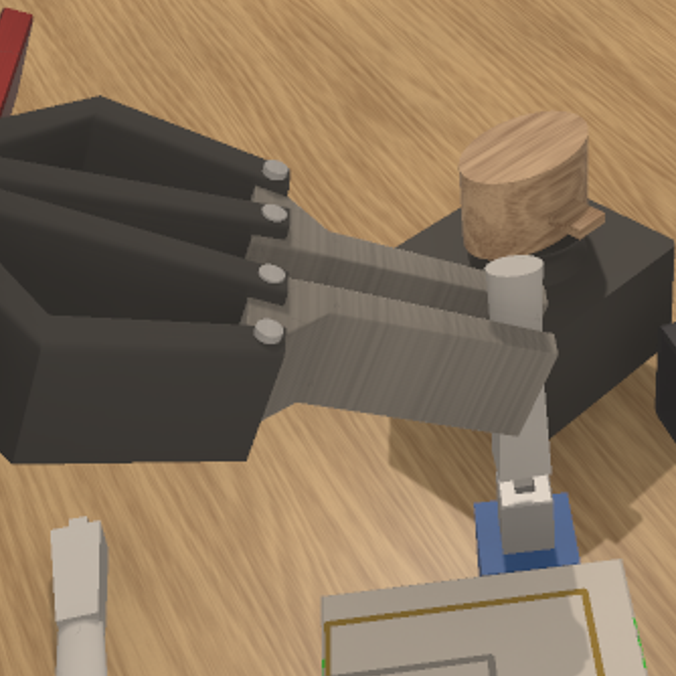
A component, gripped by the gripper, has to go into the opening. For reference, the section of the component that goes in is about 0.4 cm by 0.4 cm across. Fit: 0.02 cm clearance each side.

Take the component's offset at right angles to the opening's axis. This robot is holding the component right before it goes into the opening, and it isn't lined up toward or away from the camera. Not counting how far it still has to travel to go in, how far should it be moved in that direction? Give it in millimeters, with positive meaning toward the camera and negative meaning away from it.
-3 mm

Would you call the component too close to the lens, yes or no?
Yes

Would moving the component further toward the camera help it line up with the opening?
No
